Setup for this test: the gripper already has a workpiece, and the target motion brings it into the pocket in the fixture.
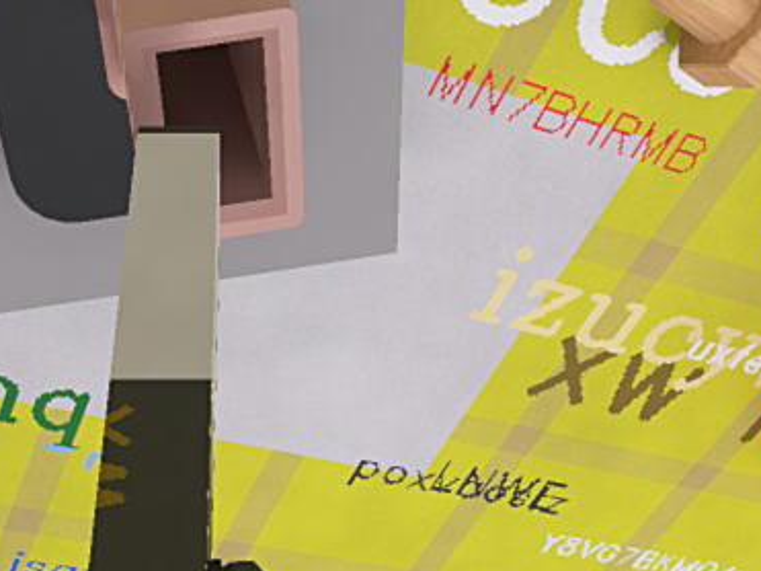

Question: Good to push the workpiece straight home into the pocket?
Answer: No. Swing the workpiece's back end 9° right, pivoting on its tip. Twist it 5° counterclockwise, as seen from its back end. Shift the workpiece 5.1 mm right. Then guide it straight in.
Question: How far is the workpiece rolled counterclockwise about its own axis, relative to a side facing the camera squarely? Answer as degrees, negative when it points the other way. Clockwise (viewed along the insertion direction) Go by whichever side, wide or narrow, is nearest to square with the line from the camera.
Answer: 4
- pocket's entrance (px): (218, 136)
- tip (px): (180, 196)
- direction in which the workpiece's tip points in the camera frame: [0.03, -0.74, 0.68]
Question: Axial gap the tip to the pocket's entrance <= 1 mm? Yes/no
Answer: no
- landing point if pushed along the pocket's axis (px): (170, 147)
